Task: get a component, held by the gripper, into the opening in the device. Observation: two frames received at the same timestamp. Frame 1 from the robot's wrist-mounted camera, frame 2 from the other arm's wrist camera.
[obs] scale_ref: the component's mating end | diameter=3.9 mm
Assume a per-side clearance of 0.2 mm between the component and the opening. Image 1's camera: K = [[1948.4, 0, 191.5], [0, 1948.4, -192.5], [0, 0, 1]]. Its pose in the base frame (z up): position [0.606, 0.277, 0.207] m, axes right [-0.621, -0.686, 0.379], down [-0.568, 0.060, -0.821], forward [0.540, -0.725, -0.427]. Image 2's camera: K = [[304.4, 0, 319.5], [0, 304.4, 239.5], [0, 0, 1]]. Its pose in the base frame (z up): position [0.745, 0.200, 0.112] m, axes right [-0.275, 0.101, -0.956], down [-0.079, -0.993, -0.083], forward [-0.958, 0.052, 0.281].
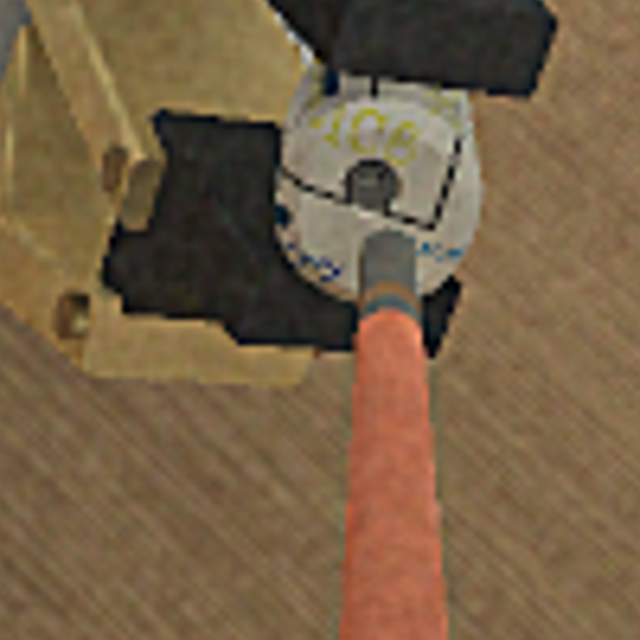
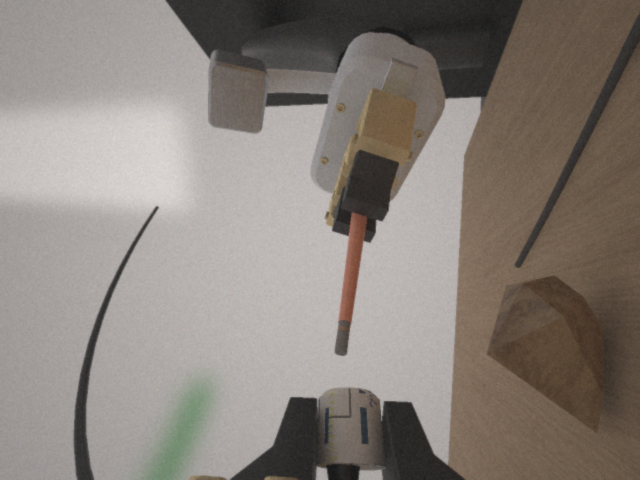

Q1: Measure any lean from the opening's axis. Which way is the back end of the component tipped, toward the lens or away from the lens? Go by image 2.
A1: Away from the lens

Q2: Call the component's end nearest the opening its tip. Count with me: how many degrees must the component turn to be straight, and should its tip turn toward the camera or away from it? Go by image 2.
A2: 3 degrees, away from the camera.

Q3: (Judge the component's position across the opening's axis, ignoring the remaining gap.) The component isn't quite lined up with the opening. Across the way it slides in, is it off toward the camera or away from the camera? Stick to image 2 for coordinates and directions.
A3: away

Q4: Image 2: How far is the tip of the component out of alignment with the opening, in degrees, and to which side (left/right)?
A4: 8 degrees, left
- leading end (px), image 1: (388, 251)
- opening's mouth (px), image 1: (372, 186)
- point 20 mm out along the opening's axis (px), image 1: (373, 306)
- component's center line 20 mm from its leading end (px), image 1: (390, 438)
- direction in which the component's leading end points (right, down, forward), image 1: [0.09, -0.35, 0.93]
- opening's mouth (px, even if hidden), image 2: (342, 392)
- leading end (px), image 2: (340, 353)
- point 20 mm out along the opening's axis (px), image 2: (341, 325)
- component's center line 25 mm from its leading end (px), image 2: (349, 286)
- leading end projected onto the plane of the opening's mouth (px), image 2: (341, 393)
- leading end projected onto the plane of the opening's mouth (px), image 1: (386, 187)

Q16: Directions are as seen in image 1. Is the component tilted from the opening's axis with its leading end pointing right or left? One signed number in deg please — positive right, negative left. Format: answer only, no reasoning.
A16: 0

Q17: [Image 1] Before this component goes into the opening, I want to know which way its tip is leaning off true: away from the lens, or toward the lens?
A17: Toward the lens

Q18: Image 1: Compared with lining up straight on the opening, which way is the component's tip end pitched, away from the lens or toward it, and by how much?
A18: Toward the lens, 9°
